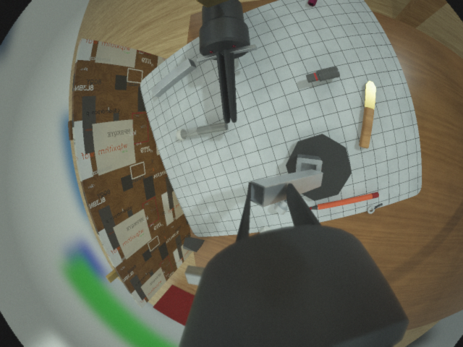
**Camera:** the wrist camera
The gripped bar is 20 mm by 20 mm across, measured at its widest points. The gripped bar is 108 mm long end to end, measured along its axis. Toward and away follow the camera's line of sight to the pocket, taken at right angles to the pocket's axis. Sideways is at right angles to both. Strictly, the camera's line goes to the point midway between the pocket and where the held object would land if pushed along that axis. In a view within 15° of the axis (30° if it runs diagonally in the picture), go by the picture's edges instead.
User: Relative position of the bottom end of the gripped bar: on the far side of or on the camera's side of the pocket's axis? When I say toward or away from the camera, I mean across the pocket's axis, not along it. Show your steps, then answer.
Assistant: Leading end at (315, 177), pocket at (308, 171)
Gap along the axis ≈ 7.0 mm
Pushed straight in, it lands at (315, 176)
Its miss has a component of 6.2 px away from the camera
Scale that way ≈ 0.69 px/mm
Offset = 6.2 / 0.69 = 9.0 mm
So: Far side

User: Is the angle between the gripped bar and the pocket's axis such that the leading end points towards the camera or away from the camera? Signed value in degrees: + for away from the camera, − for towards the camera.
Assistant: 17

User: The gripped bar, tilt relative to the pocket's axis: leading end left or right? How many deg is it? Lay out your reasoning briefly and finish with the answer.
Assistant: Leading end at (315, 177)
50 mm back along its center line: (294, 183)
If it were straight, that would be at (319, 191)
The difference has a component of 22.9 px left
At about 0.88 px/mm, that's 22.9 / 0.88 = 26.0 mm
Its tail end leans asin(26.0 / 50) = 31° that way, so its leading end points right
So: Right, 31°

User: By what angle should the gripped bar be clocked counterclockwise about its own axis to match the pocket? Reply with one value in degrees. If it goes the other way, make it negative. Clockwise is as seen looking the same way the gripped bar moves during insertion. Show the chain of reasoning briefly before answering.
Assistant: Across its leading end, its midline runs from (314, 184) to (316, 170)
Matched to the pocket, that would run from (314, 184) to (316, 170)
So it's rolled about 0°
So: 0
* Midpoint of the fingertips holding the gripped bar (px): (269, 189)
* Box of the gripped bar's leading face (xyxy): [308, 169, 323, 186]
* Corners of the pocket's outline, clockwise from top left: (302, 163), (316, 165), (314, 179), (300, 177)
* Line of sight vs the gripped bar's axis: 30°
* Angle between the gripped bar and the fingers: 50°
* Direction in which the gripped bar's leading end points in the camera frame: [0.82, -0.14, 0.56]
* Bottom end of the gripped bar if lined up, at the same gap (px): (308, 173)
